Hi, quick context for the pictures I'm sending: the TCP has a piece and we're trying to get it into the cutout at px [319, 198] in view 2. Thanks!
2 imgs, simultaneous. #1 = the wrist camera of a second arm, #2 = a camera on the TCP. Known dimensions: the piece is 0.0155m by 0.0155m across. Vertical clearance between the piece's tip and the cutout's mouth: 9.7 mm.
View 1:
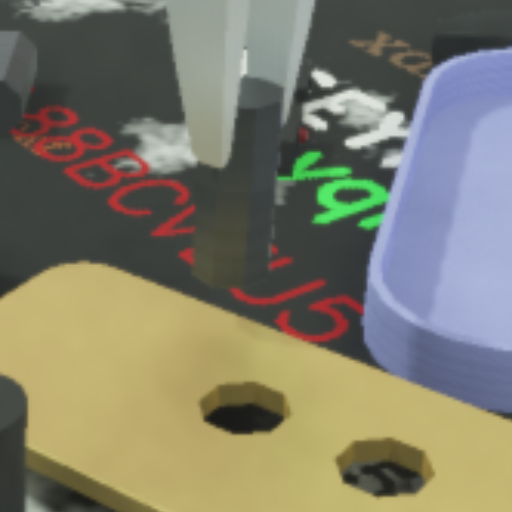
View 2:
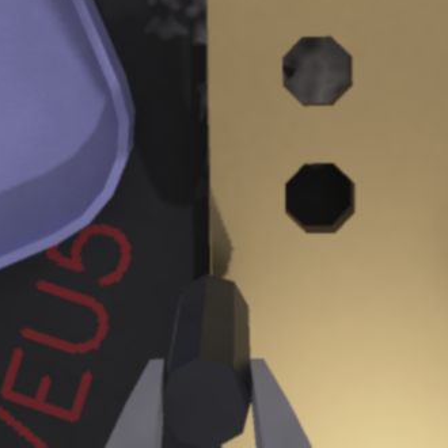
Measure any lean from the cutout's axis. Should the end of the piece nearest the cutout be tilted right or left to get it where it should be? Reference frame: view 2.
left
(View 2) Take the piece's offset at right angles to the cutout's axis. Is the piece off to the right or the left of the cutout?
It's off to the left.
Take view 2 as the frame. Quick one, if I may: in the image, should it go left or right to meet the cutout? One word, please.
right
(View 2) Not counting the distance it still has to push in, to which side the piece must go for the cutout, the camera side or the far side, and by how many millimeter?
To the camera side, 16.9 mm.
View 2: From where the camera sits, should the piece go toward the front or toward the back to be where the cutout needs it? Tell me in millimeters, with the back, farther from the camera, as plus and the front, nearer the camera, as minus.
-16.9 mm
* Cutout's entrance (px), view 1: (244,407)
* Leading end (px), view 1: (231,270)
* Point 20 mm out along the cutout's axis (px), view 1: (249,315)
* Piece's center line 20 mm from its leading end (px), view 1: (237,176)
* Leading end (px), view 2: (212,310)
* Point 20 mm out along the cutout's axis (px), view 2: (334,226)
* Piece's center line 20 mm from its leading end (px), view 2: (209,355)
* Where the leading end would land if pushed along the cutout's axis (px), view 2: (212,291)
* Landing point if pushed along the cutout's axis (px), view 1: (229,312)
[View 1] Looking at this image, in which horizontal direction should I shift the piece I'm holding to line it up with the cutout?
To the right.
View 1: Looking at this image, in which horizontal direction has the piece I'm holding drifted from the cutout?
To the left.
